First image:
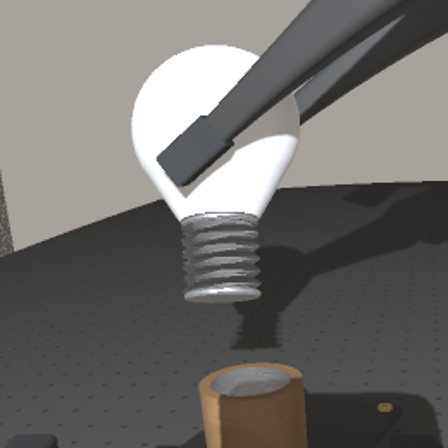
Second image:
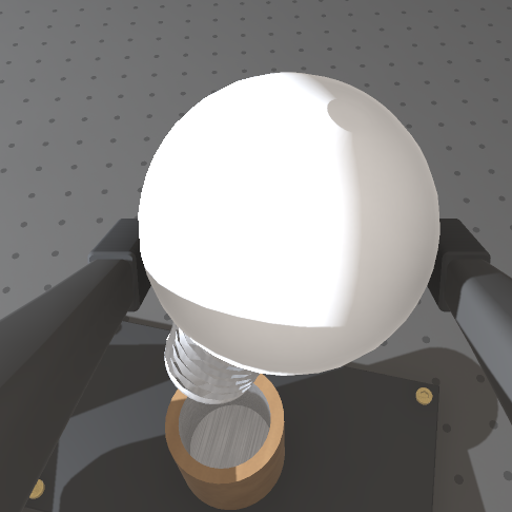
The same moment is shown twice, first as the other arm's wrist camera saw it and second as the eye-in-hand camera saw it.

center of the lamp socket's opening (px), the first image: (250, 380)
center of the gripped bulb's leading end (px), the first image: (222, 298)
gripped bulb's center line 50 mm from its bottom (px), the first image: (216, 152)
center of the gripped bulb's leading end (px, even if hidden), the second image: (211, 359)
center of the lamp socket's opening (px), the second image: (224, 419)
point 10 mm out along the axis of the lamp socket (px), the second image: (221, 407)
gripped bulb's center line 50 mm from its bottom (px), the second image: (273, 249)
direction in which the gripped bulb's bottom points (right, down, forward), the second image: [-0.35, 0.63, 0.69]
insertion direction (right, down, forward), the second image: [0.00, 0.63, 0.78]
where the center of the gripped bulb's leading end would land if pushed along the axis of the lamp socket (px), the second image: (221, 399)
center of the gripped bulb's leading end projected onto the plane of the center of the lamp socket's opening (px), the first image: (232, 381)

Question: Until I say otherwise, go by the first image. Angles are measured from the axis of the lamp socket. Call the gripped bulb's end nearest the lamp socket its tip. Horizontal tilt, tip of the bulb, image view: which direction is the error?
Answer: Left

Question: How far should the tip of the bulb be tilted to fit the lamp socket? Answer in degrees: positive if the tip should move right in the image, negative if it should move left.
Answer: +4.1°

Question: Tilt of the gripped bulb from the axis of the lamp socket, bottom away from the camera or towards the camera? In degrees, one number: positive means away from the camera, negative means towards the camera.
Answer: -20.3

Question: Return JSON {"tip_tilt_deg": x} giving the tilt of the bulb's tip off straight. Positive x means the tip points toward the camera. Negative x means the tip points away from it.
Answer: {"tip_tilt_deg": 20.3}

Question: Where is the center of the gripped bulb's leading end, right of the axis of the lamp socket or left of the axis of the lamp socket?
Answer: left

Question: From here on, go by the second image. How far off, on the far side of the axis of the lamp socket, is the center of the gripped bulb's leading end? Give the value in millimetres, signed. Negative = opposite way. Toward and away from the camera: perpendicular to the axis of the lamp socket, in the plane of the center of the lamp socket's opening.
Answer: 6

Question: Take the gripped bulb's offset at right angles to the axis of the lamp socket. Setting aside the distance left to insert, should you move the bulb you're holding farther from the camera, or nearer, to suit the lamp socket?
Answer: Nearer
